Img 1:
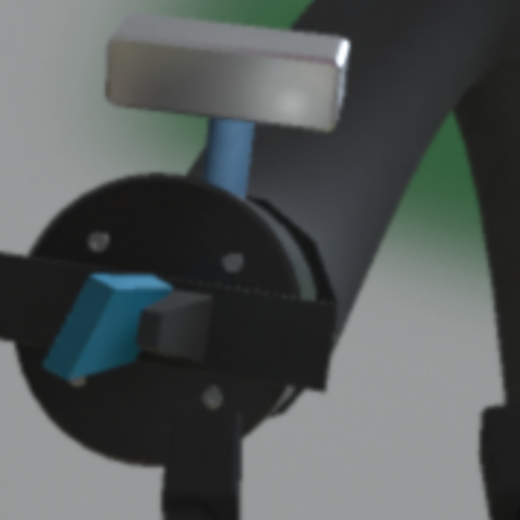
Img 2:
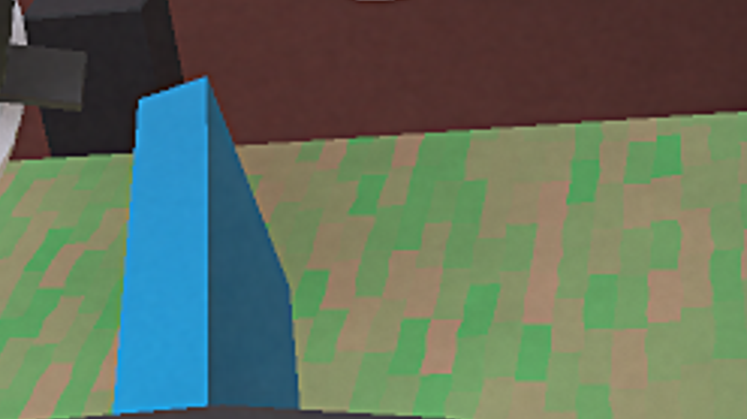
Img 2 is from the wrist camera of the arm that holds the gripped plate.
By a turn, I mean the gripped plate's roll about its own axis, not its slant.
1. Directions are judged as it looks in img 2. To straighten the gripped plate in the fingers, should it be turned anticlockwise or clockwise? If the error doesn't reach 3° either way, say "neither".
Clockwise
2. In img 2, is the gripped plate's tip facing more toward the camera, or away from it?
Away
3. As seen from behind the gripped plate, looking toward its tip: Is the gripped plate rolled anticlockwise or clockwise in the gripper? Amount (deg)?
19° anticlockwise
